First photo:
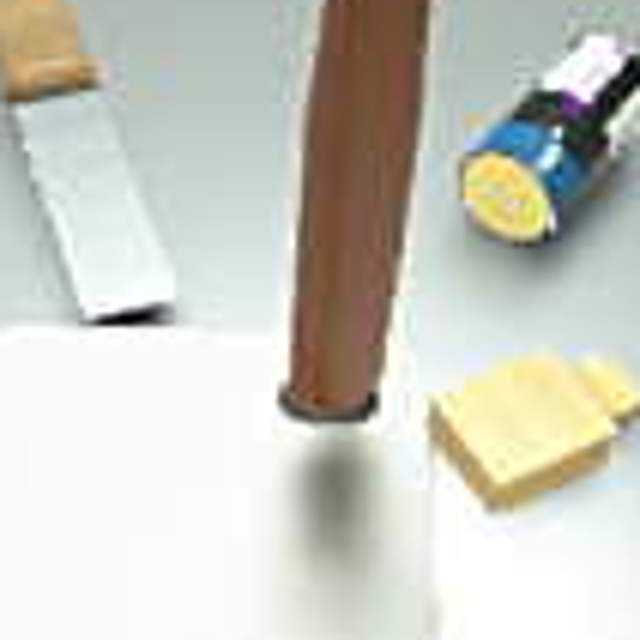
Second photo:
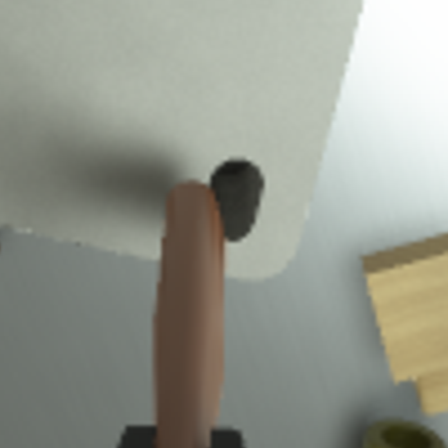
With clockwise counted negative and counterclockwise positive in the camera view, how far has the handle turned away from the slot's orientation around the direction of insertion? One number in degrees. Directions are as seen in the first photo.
+28°

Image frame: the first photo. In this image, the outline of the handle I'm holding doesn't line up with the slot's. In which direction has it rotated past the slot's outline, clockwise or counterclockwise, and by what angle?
Counterclockwise, 28°.

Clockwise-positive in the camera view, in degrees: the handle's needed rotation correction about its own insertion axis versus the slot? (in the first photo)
28°

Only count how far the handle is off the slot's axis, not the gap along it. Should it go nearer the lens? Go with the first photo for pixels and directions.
No

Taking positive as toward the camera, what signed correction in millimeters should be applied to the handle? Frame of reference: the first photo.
-6.0 mm
